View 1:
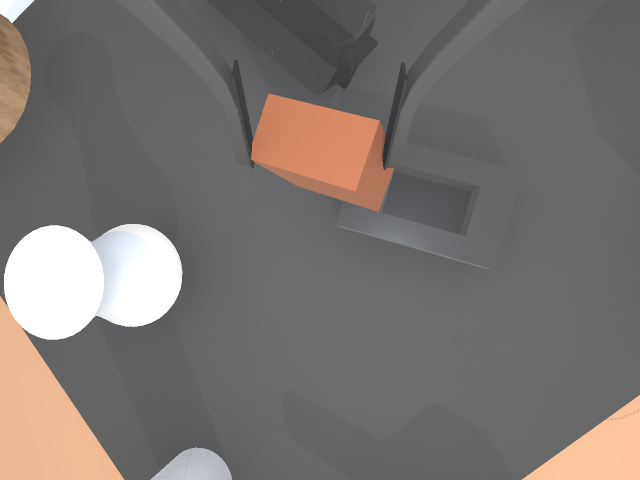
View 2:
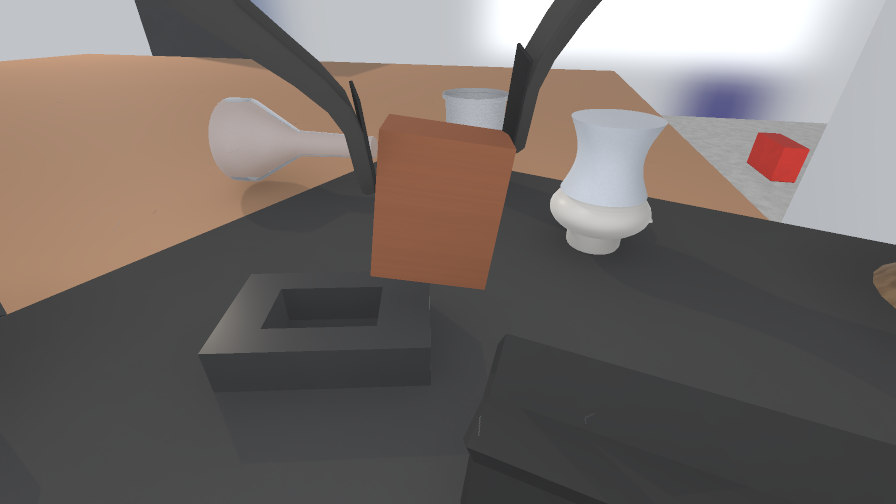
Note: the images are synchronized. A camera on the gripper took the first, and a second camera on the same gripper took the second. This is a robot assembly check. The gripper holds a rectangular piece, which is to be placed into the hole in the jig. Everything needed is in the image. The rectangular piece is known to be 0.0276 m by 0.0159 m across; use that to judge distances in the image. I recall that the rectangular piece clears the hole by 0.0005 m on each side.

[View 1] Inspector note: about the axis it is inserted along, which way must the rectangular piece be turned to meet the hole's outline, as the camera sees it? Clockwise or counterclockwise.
counterclockwise
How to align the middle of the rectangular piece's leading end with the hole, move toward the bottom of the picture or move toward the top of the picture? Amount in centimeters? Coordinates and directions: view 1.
down, 0.69 cm
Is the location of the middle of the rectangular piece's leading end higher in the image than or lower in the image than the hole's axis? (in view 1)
higher
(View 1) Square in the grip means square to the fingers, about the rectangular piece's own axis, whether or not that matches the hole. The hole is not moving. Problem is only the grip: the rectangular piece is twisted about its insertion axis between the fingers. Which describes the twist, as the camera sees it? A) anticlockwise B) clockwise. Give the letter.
B
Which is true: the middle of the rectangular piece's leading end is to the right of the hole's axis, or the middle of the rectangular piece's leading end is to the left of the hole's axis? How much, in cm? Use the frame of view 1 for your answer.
left, 2.69 cm
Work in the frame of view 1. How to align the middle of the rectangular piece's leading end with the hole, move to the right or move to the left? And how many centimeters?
right, 2.69 cm
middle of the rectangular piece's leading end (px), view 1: [345, 174]
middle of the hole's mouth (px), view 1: [429, 199]
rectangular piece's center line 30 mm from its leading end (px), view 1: [316, 146]
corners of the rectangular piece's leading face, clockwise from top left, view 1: [313, 139], [396, 161], [378, 212], [298, 186]
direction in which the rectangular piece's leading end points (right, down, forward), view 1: [0.28, 0.06, 0.96]
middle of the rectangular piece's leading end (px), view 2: [429, 265]
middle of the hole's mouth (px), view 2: [326, 306]
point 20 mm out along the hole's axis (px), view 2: [314, 240]
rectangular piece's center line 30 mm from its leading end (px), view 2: [445, 151]
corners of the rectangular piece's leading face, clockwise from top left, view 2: [380, 244], [480, 256], [484, 289], [370, 276]
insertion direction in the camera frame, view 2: [-0.01, 0.86, 0.51]
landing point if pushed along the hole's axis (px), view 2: [430, 301]
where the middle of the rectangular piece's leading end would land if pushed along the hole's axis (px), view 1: [348, 181]
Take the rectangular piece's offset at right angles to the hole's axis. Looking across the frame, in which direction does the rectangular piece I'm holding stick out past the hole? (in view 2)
To the right.
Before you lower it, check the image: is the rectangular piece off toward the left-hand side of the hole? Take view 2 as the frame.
No
